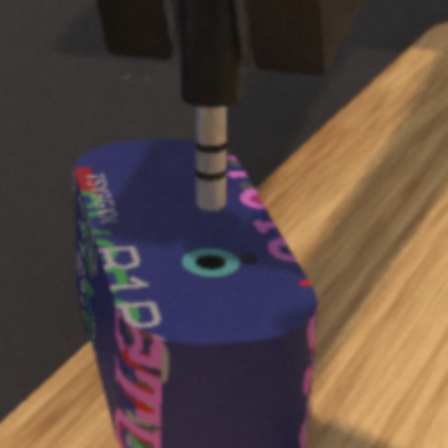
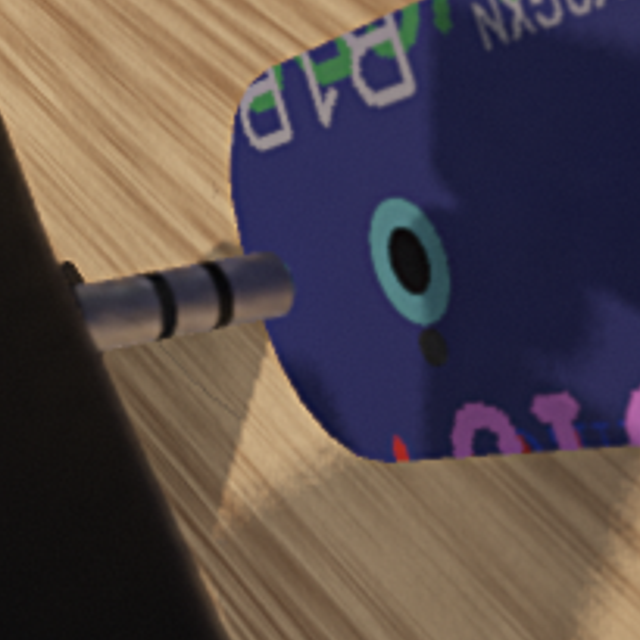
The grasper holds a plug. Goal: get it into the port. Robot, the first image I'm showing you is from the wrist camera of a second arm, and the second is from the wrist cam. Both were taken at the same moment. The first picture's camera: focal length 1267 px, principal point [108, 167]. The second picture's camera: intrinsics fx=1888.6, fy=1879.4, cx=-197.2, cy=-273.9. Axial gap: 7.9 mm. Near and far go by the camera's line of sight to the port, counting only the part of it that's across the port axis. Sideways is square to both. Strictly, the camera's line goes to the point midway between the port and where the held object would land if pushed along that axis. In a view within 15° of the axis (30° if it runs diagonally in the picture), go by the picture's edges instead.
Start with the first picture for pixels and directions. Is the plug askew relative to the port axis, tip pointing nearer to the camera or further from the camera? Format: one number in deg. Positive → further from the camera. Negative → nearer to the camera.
-1.1
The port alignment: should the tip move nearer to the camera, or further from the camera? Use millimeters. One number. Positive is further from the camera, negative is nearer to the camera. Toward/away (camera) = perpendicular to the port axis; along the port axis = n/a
+1
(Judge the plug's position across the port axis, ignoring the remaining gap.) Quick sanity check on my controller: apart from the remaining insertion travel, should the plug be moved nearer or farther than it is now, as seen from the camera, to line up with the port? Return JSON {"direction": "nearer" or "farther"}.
{"direction": "farther"}
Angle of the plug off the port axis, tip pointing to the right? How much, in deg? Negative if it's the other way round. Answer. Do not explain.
+1.8
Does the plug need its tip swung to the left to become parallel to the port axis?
Yes
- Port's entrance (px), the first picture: [210, 262]
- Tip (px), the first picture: [210, 207]
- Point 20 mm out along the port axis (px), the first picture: [216, 111]
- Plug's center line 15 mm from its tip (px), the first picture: [211, 89]
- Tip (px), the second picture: [281, 281]
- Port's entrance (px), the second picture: [409, 260]
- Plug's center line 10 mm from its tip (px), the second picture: [123, 311]
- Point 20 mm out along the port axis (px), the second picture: [94, 330]
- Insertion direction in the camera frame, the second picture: [0.94, -0.09, 0.33]
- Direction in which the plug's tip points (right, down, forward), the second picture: [0.94, -0.06, 0.34]
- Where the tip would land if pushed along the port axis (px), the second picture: [401, 255]
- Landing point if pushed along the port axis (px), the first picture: [208, 265]
